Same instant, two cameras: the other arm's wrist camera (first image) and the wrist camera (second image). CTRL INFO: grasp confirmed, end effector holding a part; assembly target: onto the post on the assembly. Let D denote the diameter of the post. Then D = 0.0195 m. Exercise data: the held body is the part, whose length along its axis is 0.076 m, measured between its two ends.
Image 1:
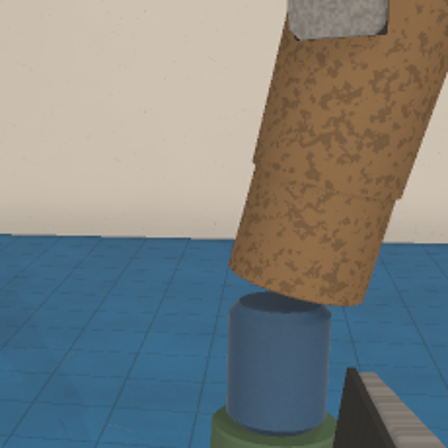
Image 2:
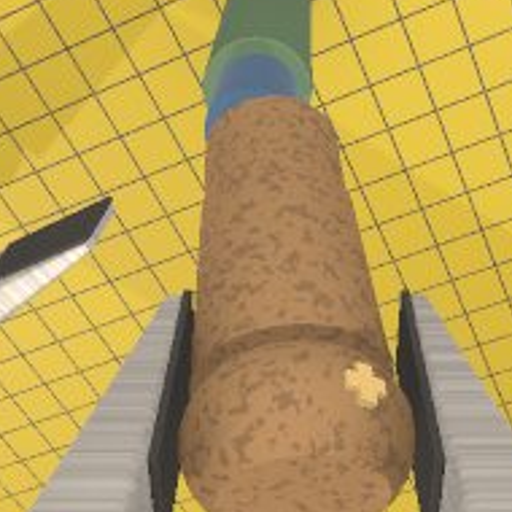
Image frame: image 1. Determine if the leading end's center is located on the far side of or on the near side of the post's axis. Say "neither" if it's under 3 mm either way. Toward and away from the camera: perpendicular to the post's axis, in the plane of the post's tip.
far side
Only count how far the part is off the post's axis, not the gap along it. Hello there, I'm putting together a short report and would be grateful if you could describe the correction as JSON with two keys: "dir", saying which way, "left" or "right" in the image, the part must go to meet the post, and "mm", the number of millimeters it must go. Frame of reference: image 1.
{"dir": "left", "mm": 2.7}
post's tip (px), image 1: (279, 301)
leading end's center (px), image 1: (294, 281)
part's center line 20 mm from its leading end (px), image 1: (324, 182)
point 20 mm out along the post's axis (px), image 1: (283, 199)
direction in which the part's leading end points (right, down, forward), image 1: [-0.20, 0.94, 0.29]
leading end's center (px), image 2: (271, 149)
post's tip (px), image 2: (250, 136)
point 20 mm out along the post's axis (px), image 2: (244, 183)
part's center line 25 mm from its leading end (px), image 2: (279, 235)
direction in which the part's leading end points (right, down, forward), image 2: [-0.08, -0.68, 0.73]
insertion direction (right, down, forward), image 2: [0.01, -0.51, 0.86]
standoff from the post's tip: 3.1 mm
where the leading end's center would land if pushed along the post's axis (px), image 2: (272, 143)
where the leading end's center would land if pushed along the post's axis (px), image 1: (294, 297)
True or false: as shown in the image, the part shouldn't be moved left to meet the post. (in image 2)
False
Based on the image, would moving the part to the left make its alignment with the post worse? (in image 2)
No
